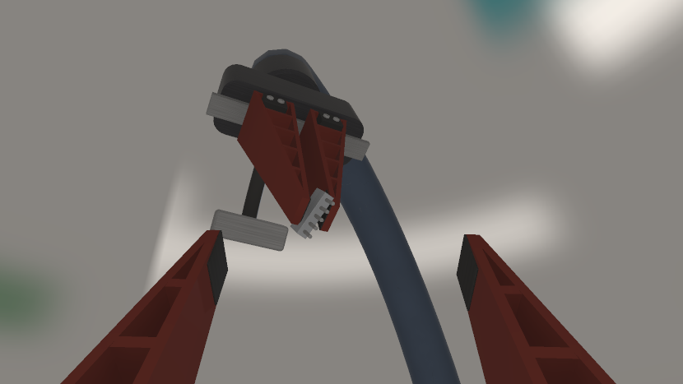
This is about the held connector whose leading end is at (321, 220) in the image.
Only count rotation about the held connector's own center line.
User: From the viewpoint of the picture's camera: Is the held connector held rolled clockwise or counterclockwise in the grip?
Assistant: Clockwise

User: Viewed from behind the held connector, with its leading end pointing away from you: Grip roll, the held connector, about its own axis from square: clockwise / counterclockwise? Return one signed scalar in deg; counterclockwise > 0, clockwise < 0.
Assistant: 20

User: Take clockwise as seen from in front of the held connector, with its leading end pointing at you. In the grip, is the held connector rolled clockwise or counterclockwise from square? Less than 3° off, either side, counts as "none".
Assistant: Clockwise

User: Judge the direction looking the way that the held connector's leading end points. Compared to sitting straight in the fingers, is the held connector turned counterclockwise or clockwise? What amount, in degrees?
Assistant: Counterclockwise, 20°
